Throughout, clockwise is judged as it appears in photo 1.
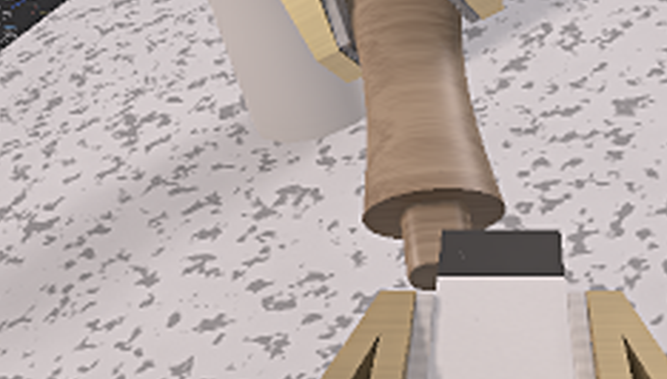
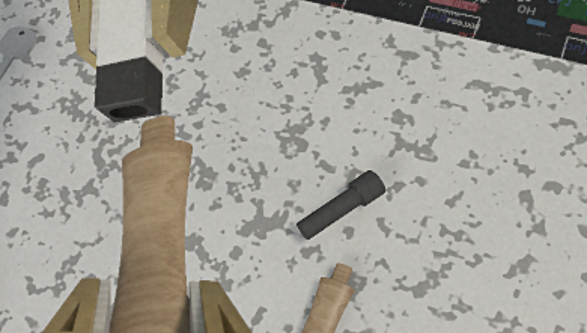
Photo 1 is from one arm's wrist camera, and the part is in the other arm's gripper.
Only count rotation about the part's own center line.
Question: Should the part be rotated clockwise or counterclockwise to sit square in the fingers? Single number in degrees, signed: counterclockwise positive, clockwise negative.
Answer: 27
